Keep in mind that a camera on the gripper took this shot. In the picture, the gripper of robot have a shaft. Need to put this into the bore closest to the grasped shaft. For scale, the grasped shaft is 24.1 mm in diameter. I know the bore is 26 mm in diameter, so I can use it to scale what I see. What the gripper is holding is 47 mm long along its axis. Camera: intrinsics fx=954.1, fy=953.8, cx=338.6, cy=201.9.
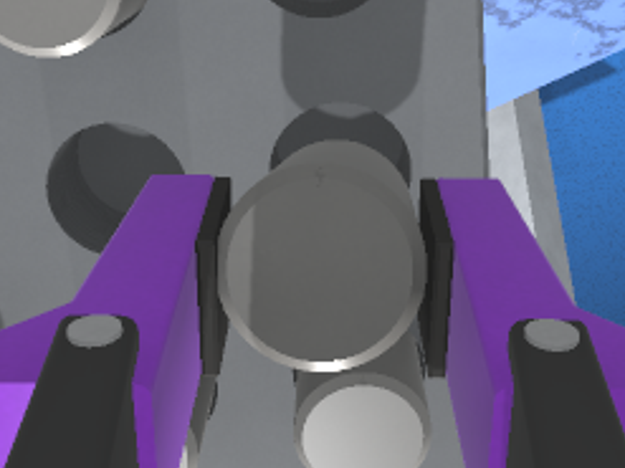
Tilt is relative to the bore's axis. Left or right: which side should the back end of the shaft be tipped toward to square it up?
Right
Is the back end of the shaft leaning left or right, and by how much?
Left, 3°
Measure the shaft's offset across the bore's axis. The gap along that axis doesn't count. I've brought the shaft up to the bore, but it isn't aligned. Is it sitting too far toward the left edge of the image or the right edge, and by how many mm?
The left edge, 1 mm
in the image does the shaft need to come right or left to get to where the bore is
right
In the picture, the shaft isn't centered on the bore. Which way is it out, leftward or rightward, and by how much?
Leftward, 1 mm
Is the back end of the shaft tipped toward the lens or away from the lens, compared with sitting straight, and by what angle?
Toward the lens, 12°
